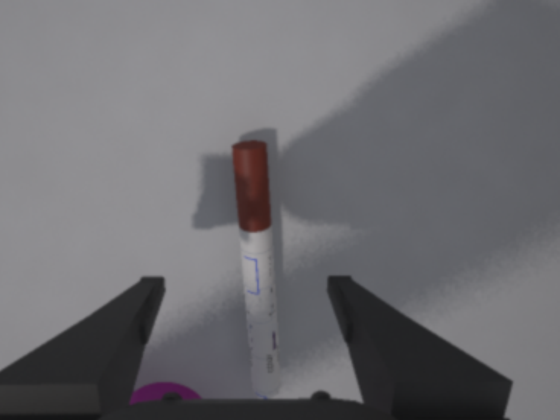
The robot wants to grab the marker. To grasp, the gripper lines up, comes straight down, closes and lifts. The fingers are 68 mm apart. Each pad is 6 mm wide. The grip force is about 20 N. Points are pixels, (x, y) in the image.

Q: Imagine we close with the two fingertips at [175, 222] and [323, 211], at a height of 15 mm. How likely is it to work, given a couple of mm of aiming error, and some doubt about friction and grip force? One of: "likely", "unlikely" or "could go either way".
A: unlikely
